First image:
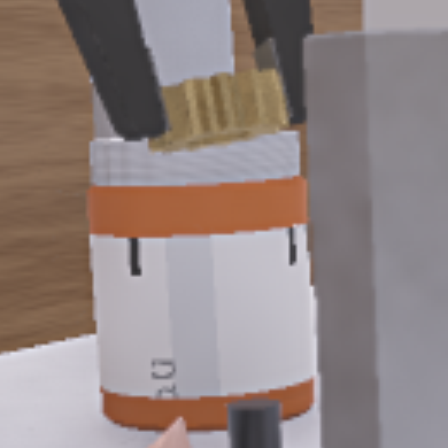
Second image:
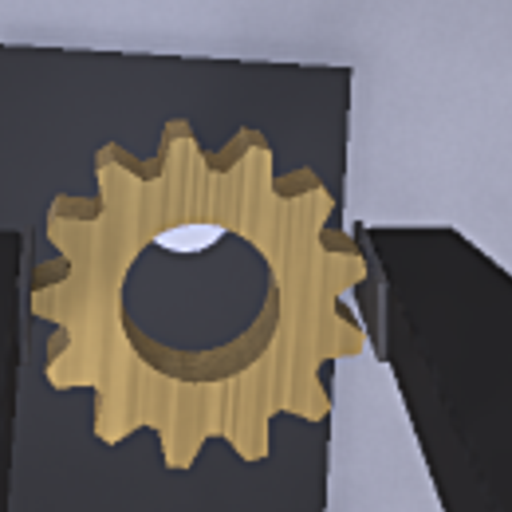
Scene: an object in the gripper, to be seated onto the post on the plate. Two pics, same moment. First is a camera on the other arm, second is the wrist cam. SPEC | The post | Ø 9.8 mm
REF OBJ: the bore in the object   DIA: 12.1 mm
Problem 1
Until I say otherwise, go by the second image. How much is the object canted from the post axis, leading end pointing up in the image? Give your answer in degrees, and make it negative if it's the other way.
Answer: 11

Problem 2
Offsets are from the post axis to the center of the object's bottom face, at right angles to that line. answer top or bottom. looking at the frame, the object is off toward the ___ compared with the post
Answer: bottom

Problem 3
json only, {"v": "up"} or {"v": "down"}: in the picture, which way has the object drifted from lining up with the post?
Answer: {"v": "down"}
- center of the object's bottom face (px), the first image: (219, 138)
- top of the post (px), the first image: (253, 403)
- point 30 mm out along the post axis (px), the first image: (244, 237)
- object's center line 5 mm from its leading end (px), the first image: (214, 111)
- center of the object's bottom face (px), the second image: (193, 277)
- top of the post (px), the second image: (185, 203)
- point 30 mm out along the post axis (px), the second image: (189, 199)
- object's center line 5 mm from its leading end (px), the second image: (196, 291)
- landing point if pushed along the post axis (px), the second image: (186, 267)
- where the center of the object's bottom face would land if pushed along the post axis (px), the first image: (233, 399)

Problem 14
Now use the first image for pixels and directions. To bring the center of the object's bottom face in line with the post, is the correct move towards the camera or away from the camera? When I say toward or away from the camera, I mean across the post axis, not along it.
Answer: towards

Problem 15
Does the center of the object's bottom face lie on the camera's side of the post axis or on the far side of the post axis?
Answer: far side

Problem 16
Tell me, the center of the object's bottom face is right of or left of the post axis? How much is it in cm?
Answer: 0.36 cm left

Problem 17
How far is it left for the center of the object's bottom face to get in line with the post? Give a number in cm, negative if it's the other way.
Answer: -0.36
